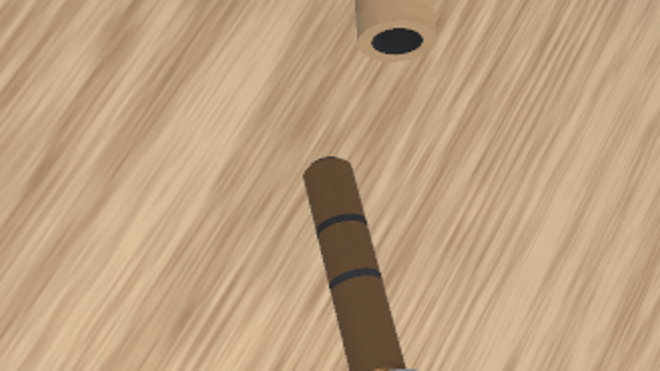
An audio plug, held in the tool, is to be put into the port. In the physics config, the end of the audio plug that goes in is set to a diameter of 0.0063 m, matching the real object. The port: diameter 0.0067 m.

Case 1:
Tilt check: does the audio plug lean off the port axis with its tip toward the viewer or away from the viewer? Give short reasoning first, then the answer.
If it were straight, the audio plug would be seen about 68° from end-on
It's seen about 58° from end-on
Its back end leans 68 - 58 = 10° toward the viewer, so its tip points away from the viewer
=> Away
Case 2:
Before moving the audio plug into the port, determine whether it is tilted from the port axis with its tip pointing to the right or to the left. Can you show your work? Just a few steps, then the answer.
Tip at (326, 166)
20 mm back along its center line: (361, 307)
If it were straight, that would be at (333, 320)
The difference has a component of 29.5 px to the right
At about 8.39 px/mm, that's 29.5 / 8.39 = 3.5 mm
Its back end leans asin(3.5 / 20) = 10° that way, so its tip points to the left
=> Left
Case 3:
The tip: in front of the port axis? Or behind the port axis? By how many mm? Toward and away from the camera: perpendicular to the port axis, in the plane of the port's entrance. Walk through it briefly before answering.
Tip at (326, 166), port at (397, 41)
Gap along the axis ≈ 15.7 mm
Pushed straight in, it lands at (320, 55)
Its miss has a component of 10.2 px away from the viewer
Scale that way ≈ 3.89 px/mm
Offset = 10.2 / 3.89 = 2.6 mm
=> Behind, 2.6 mm
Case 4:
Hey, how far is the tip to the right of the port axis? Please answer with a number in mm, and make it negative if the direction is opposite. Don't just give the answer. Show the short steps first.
Tip at (326, 166), port at (397, 41)
Gap along the axis ≈ 15.7 mm
Pushed straight in, it lands at (320, 55)
Its miss has a component of 77.4 px to the left
Scale that way ≈ 7.66 px/mm
Offset = 77.4 / 7.66 = 10.1 mm
=> -10.1
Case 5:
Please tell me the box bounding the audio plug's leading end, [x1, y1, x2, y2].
[309, 156, 343, 176]
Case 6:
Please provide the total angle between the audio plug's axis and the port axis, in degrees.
14°
